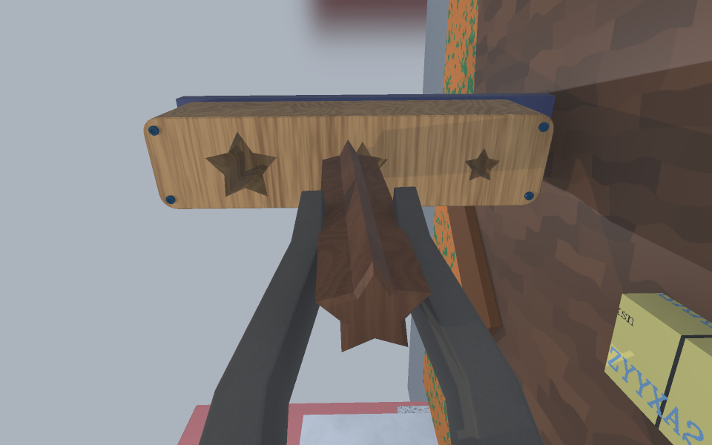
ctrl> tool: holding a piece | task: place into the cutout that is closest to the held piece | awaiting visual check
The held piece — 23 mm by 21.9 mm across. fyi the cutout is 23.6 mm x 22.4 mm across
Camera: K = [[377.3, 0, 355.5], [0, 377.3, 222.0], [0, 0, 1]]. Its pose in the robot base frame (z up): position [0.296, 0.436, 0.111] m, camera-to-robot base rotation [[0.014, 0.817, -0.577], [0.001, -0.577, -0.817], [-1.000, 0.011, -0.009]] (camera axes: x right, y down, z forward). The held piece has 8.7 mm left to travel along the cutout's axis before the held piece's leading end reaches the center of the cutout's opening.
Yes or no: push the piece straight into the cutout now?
No. Tilt the piece's back end 3° left, pivoting on its tip. Move the piece 6.1 mm right and 3.9 mm away from the camera. Then push it straight in.

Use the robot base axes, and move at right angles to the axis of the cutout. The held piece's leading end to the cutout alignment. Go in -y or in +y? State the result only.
-y

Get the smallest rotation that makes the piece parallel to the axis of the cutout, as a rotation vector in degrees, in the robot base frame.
[1, -3, -1]

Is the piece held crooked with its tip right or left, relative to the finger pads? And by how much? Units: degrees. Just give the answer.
left, 3°

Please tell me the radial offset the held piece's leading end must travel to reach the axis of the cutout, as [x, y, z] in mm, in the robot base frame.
[1.7, -3.2, -6.2]
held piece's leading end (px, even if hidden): (349, 166)
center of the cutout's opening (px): (362, 167)
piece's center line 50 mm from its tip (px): (356, 211)
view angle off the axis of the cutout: 18°
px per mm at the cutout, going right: 2.1
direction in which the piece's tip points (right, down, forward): [-0.07, -0.43, 0.90]
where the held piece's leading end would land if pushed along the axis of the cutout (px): (349, 160)
